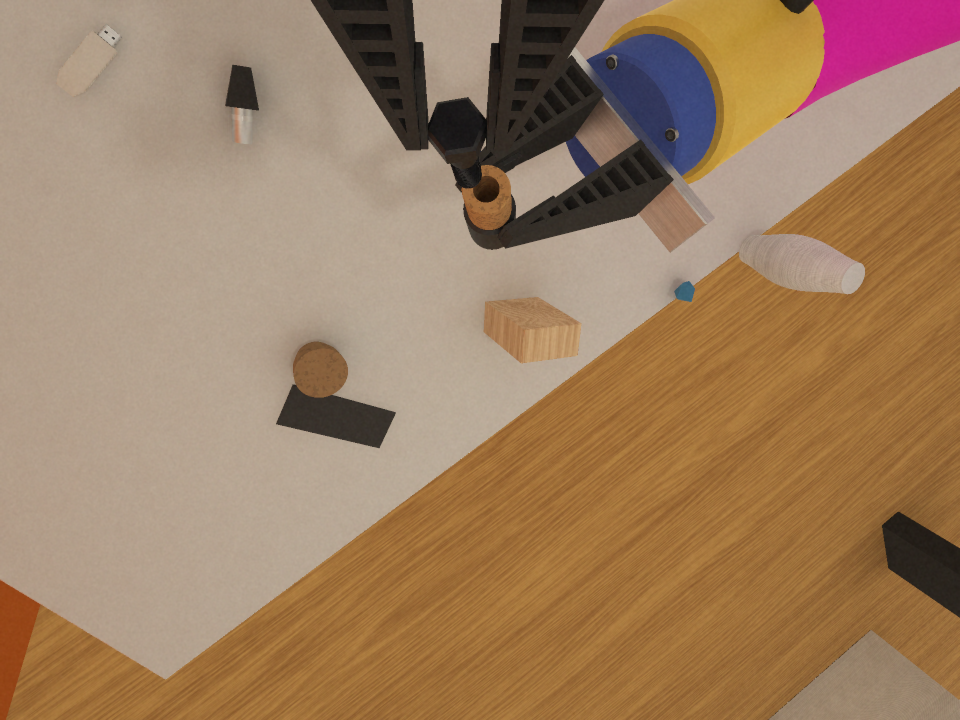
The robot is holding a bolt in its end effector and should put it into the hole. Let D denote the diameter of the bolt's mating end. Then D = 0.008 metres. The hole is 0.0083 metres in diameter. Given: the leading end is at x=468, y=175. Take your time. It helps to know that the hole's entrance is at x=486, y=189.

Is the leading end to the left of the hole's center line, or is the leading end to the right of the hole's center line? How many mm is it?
4 mm left

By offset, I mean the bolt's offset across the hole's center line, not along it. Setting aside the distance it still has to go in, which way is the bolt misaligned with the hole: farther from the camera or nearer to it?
Farther

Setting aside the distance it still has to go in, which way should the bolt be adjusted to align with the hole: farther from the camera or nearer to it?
Nearer

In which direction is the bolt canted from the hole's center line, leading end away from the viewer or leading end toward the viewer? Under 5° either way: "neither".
neither
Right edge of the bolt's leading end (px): x=481, y=172
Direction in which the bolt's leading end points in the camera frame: [0.06, 0.02, 1.00]
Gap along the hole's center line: 13 mm
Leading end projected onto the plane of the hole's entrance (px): x=471, y=189
